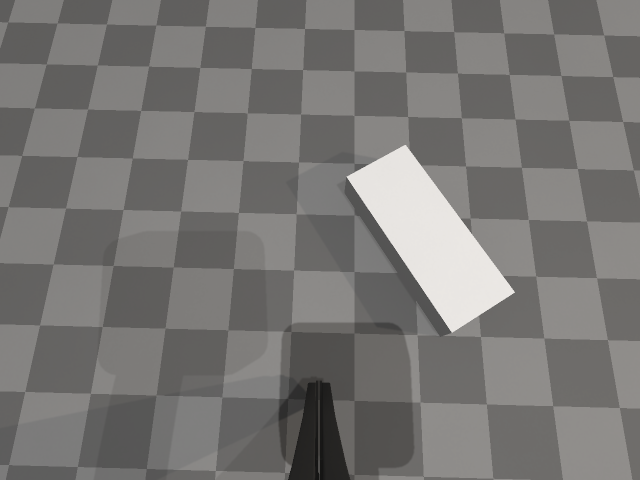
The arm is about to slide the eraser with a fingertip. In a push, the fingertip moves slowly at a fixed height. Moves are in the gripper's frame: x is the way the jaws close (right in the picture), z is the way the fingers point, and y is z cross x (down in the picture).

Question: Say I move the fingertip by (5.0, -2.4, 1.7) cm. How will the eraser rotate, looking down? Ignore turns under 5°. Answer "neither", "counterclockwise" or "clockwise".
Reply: counterclockwise
